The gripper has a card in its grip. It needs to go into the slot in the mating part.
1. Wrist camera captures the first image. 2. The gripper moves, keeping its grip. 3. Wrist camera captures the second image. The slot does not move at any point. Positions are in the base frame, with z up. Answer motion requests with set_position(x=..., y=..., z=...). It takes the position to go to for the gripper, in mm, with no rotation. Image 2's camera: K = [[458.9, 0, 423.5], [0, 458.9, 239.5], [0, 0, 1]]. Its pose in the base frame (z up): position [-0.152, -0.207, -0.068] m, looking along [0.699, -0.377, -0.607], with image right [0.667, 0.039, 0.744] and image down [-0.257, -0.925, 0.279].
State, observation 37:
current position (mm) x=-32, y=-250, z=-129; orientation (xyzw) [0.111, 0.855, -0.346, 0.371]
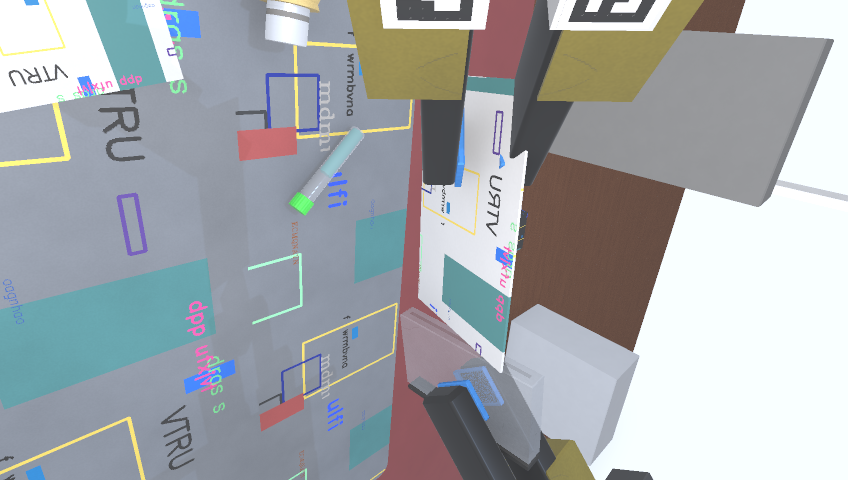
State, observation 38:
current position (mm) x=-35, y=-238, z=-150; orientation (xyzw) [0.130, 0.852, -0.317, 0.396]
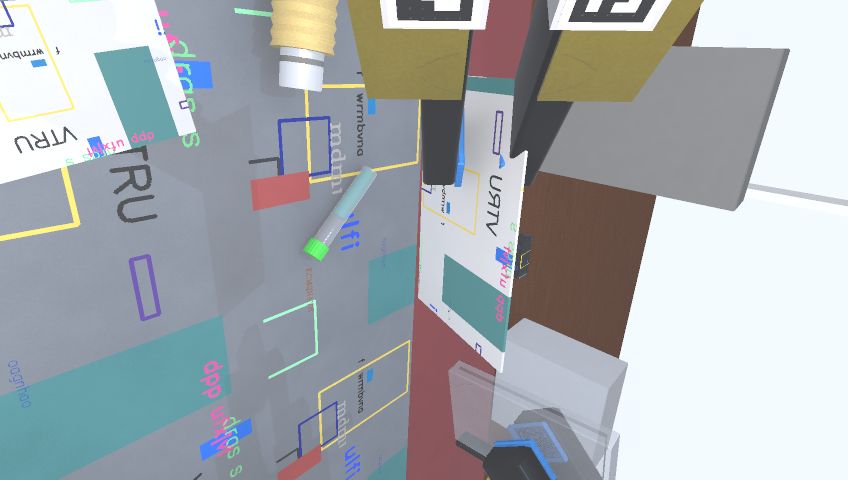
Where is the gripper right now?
x=-35, y=-238, z=-150
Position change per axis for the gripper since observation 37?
x=-3, y=12, z=-21
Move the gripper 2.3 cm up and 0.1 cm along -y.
set_position(x=-35, y=-239, z=-127)
